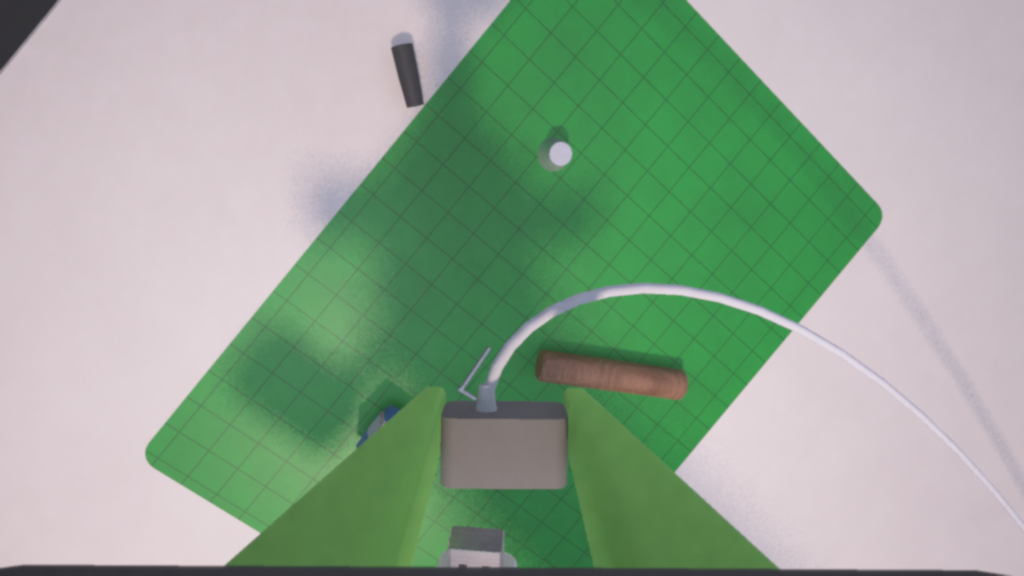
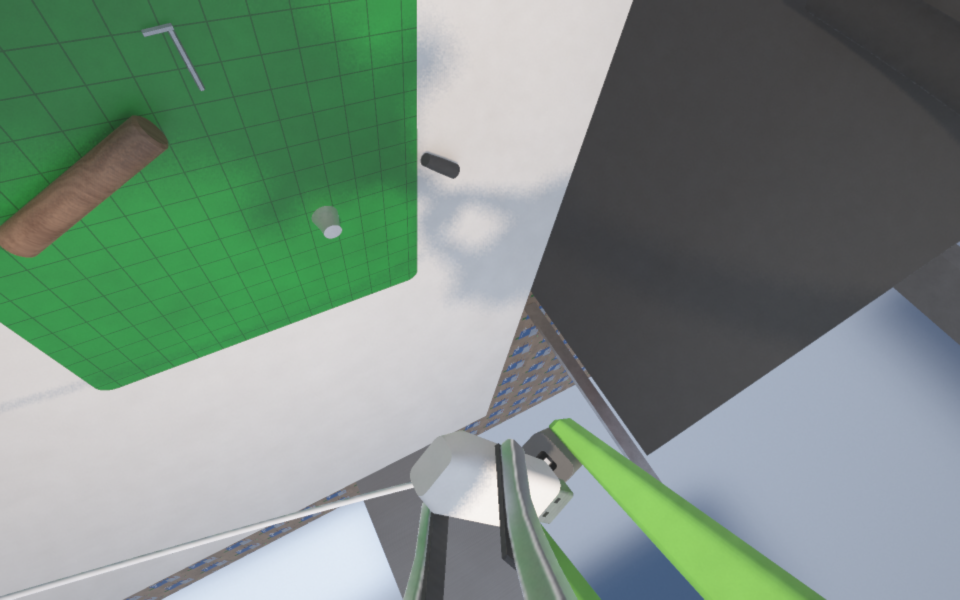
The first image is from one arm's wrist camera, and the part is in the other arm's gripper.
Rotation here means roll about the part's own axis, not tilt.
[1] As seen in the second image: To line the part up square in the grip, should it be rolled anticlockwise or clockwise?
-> Clockwise
